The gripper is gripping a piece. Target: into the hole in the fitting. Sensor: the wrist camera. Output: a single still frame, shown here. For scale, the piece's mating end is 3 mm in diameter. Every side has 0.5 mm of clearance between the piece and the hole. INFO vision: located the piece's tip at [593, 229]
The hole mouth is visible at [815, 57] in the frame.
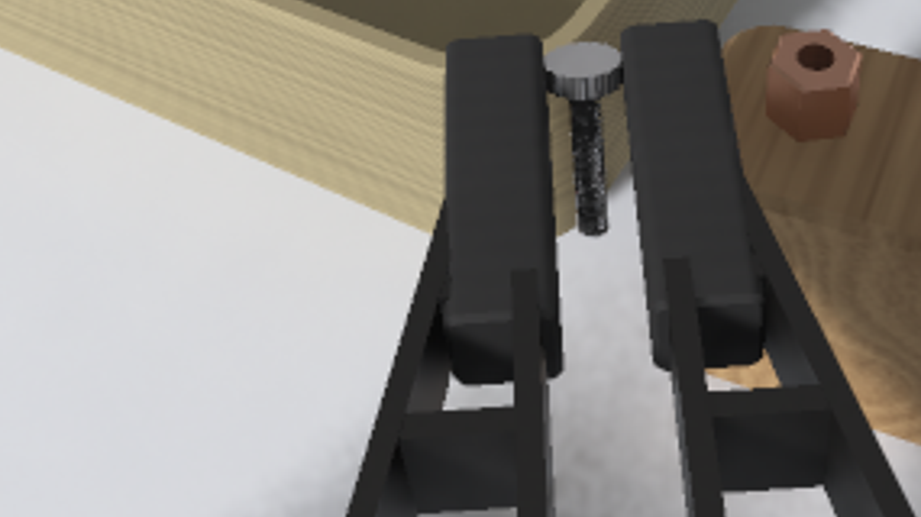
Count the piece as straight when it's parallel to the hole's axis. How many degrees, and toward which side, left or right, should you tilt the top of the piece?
3 degrees, right
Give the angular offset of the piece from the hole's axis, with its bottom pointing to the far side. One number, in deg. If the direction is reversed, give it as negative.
-18
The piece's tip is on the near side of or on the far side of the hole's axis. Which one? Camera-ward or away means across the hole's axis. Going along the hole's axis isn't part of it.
near side
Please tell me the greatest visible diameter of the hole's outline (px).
39 px
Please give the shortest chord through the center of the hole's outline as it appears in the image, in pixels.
26 px
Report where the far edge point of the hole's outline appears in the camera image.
[814, 44]
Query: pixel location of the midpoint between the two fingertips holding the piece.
[583, 62]
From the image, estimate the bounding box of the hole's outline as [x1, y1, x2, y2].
[796, 44, 834, 70]
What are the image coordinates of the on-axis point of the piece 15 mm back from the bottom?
[584, 86]
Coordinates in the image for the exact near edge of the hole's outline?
[816, 70]
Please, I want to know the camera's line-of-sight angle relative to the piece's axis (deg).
57°
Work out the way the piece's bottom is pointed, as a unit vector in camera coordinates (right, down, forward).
[0.07, 0.93, 0.37]
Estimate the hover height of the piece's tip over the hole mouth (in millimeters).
0.6 mm
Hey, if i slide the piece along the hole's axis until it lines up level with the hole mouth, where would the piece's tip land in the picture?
[593, 233]
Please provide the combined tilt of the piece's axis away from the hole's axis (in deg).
18°
